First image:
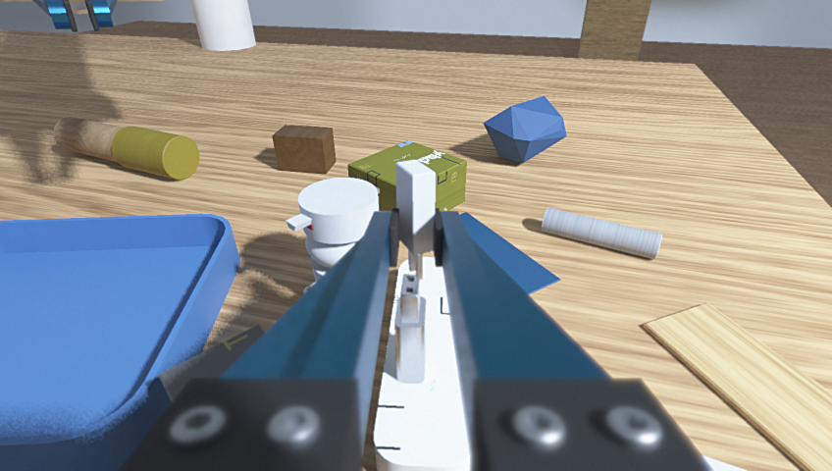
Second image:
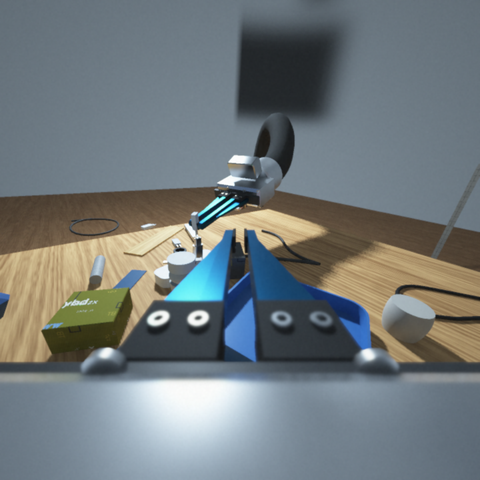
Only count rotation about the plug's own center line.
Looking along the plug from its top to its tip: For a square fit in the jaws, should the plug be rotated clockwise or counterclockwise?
clockwise

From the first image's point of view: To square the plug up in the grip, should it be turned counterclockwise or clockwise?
clockwise

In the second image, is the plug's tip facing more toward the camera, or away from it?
away

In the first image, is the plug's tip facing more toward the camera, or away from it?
away
